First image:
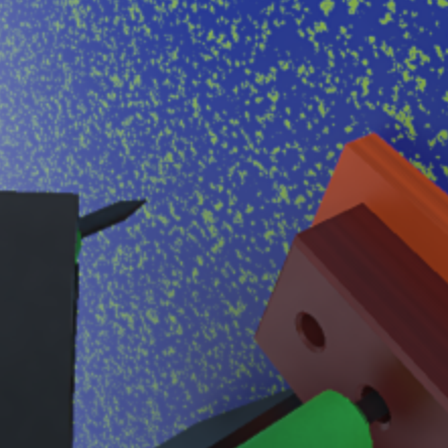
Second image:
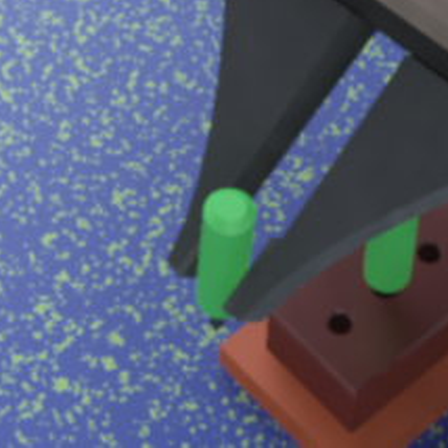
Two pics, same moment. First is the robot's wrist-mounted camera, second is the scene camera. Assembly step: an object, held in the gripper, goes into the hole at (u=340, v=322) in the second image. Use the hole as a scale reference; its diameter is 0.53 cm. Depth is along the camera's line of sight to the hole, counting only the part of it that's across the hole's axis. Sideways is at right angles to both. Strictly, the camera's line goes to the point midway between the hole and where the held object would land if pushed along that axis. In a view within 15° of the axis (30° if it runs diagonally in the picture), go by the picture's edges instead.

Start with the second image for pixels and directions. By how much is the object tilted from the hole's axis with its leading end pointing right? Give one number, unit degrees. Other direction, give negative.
-2
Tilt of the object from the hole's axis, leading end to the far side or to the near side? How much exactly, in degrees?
3° to the far side
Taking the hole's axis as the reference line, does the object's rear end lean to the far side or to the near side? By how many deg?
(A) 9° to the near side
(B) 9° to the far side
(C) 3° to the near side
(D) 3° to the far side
C
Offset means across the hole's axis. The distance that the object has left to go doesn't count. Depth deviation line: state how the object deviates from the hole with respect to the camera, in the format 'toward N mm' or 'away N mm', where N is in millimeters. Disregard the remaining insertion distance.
toward 13.3 mm
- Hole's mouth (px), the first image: (310,332)
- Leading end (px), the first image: (146,200)
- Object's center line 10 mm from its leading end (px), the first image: (94,222)
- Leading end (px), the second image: (215,331)
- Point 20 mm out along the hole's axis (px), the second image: (345,274)
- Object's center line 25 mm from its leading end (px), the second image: (222,275)
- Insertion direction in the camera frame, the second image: [0.00, 0.63, 0.77]
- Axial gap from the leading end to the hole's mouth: 15.7 mm
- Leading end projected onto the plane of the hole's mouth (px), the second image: (214,368)
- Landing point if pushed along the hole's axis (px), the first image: (217,173)
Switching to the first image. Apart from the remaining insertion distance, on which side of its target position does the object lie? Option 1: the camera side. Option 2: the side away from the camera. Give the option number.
2
